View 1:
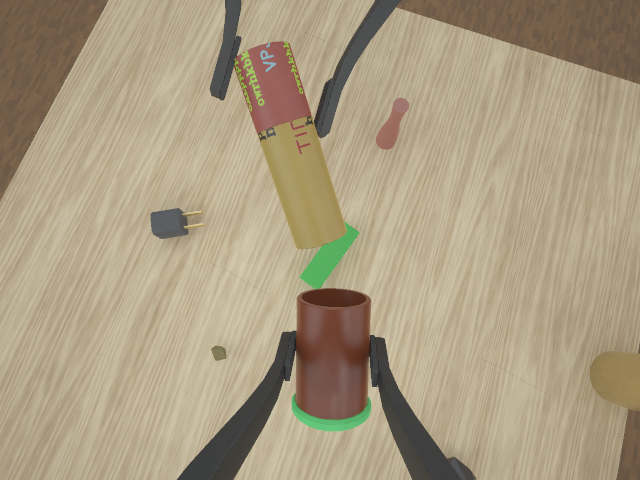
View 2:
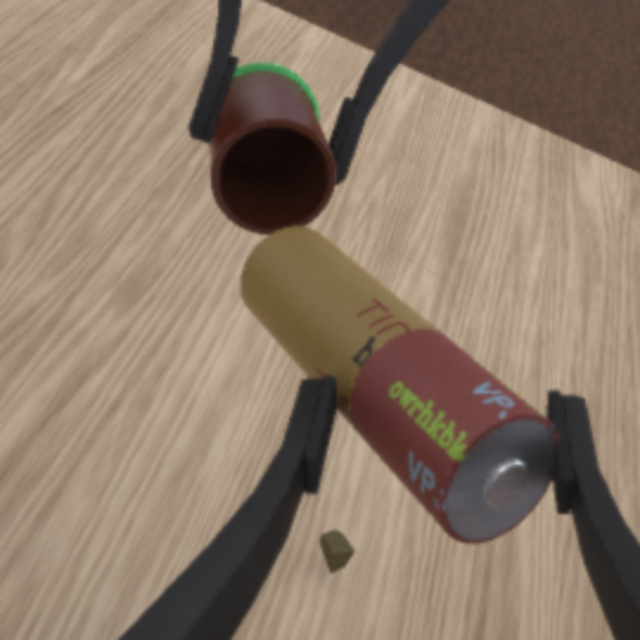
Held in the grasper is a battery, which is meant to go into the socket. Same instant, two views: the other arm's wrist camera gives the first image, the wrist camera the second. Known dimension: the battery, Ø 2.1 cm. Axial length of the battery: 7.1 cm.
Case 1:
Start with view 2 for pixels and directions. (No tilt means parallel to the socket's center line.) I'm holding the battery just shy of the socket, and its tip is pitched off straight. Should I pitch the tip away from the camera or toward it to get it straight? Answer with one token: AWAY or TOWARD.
AWAY
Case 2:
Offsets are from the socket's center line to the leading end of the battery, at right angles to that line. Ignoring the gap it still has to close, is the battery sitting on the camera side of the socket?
No
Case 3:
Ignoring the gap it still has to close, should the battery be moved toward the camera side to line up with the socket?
Yes
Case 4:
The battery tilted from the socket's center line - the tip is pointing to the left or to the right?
left
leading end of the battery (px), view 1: [321, 239]
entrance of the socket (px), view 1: [333, 297]
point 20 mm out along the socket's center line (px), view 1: [335, 243]
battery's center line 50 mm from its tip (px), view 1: [279, 111]
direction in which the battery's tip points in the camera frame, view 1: [0.30, 0.92, 0.23]
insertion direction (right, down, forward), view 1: [-0.02, 0.99, 0.13]
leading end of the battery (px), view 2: [287, 274]
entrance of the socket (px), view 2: [274, 178]
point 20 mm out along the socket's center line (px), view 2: [282, 215]
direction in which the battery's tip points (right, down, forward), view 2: [-0.50, -0.32, 0.80]
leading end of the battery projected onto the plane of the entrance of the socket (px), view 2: [279, 232]
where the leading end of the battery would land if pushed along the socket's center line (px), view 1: [320, 288]
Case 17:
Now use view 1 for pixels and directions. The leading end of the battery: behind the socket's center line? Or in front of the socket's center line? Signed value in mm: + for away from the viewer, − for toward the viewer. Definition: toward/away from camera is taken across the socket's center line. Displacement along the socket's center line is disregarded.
11.9
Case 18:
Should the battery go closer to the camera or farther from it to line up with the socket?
Closer
